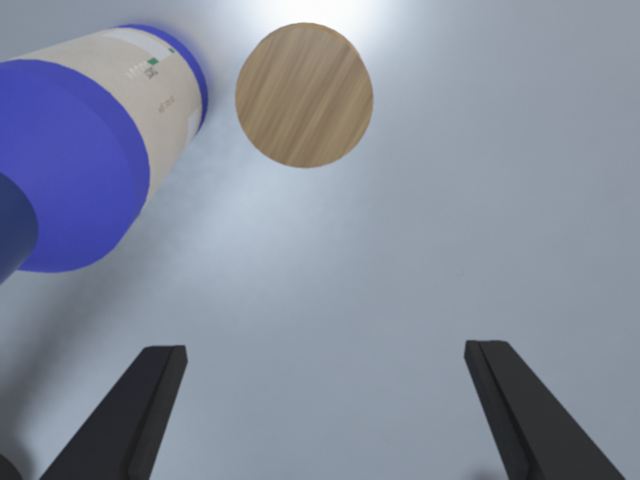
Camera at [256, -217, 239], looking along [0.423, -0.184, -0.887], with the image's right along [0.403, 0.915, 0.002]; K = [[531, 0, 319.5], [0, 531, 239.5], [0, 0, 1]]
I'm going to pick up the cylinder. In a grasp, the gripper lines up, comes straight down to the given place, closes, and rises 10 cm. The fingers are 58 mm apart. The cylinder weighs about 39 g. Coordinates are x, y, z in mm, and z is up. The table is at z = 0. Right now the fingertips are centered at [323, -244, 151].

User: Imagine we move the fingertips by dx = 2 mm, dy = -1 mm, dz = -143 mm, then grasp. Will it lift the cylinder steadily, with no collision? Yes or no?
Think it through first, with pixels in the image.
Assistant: Open fingertips: [256, 150] and [385, 147]
Their height above the table: 9 mm
Way in: clear.
The fingers overlap it by 19 mm from their tips.
They meet a corner or a slope.
That's too steep for friction to hold.
Answer: No

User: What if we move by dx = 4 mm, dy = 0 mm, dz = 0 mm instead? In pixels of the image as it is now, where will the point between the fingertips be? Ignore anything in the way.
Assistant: [332, 362]

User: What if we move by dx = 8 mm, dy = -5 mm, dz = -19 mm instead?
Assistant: [320, 330]

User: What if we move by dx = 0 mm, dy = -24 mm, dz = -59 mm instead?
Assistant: [255, 253]

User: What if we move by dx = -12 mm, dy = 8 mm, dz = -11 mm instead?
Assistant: [336, 263]
